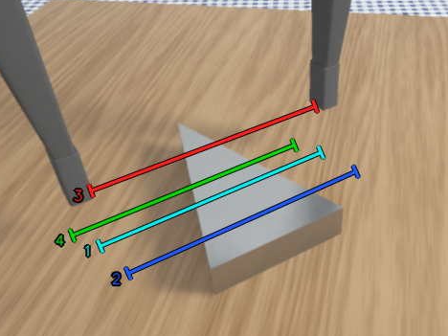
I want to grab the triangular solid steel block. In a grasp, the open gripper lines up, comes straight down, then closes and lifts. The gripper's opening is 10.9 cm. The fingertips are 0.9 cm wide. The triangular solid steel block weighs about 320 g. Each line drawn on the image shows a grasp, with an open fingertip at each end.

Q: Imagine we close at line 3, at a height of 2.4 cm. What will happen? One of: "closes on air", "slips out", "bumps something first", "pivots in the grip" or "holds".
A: closes on air
